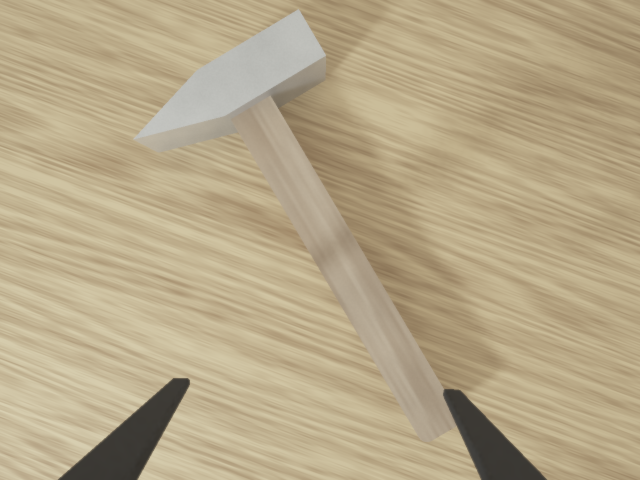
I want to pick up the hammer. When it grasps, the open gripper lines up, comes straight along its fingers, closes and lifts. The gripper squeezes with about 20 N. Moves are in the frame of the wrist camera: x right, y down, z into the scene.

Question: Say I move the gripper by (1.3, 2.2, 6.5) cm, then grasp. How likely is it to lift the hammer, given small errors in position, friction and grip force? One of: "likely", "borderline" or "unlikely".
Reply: unlikely

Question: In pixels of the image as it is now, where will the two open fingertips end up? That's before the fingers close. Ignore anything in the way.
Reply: (252, 374) and (425, 381)

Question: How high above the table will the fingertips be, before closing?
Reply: -1.2 cm

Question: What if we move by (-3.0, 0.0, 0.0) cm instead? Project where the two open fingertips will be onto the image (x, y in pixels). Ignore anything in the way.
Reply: (116, 382) and (369, 392)

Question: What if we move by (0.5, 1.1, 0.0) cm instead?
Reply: (202, 408) and (455, 419)
